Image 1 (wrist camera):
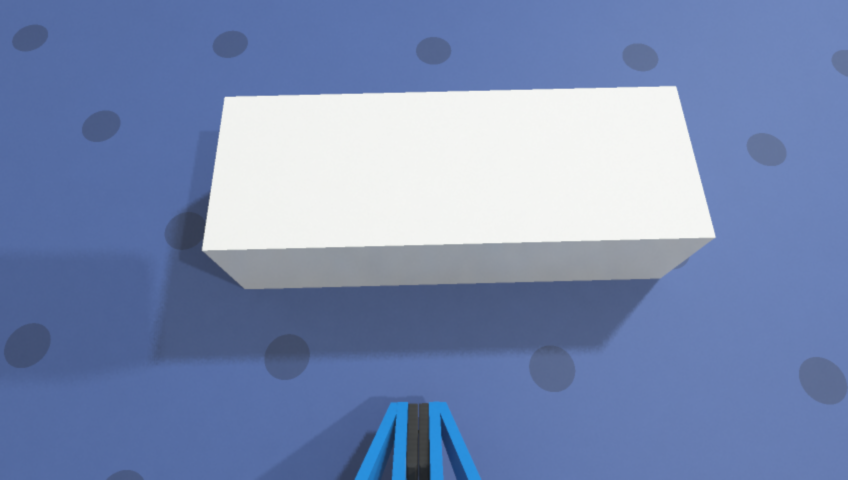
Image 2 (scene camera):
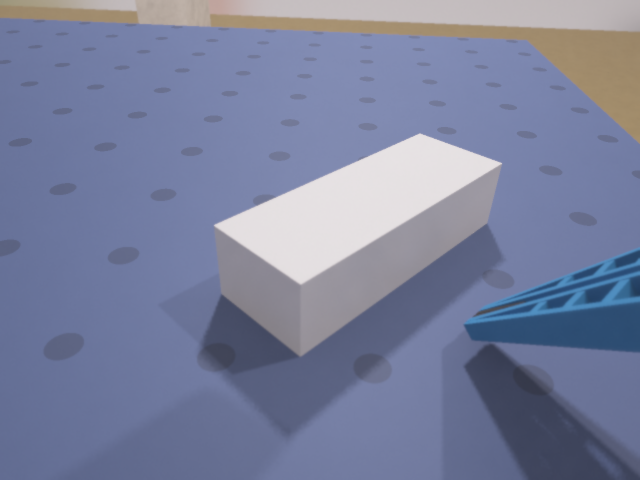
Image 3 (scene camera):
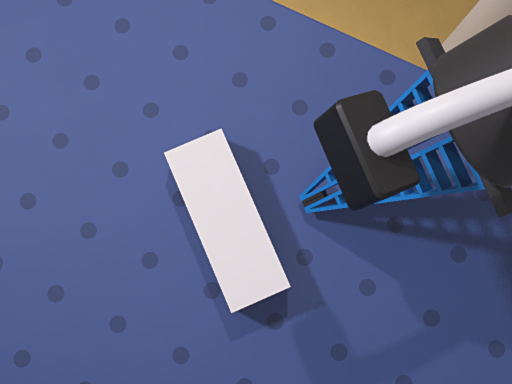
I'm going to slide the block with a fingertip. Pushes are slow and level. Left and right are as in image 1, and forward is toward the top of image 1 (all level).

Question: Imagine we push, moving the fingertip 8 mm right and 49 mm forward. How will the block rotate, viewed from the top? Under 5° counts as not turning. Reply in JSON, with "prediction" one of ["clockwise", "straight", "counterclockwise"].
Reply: {"prediction": "straight"}
